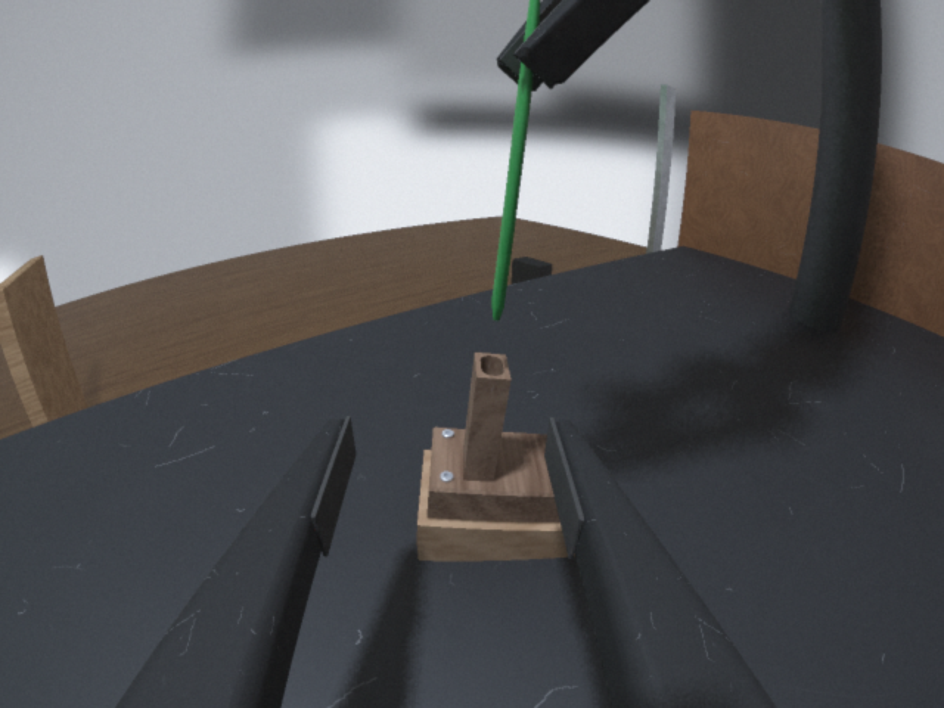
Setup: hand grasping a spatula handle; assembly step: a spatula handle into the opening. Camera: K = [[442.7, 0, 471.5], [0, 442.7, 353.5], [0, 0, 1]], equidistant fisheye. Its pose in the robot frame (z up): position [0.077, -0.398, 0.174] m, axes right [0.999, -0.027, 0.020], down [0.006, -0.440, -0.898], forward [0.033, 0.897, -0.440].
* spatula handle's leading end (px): [496, 317]
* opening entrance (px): [492, 365]
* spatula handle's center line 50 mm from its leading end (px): [520, 127]
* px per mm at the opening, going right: 3.4
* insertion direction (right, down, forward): [-0.10, 0.89, 0.44]
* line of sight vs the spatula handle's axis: 69 degrees
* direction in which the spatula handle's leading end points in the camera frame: [-0.10, 0.89, 0.44]
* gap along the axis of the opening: 16 mm
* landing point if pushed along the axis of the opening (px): [488, 369]
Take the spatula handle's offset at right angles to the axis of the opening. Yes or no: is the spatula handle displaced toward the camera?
Yes
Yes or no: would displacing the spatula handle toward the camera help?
No
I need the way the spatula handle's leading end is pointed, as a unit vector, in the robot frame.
[-0.08, 0.00, -1.00]
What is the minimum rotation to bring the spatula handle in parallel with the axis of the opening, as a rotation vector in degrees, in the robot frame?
[0, 0, 0]
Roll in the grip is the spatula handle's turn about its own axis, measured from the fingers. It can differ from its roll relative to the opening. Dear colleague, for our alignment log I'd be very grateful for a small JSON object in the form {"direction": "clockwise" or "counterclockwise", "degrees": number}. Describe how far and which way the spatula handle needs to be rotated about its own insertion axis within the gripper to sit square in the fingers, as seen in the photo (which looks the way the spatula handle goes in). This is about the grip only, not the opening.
{"direction": "counterclockwise", "degrees": 17}
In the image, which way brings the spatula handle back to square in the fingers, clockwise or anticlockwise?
anticlockwise
